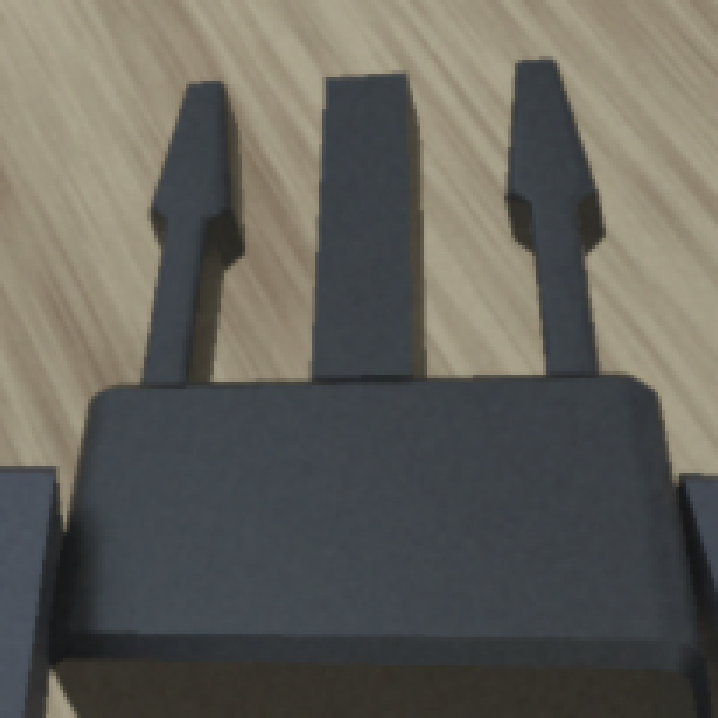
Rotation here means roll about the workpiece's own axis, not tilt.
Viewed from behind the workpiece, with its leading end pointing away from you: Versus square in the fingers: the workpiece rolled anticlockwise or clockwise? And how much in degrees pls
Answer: Anticlockwise, 11.8 degrees
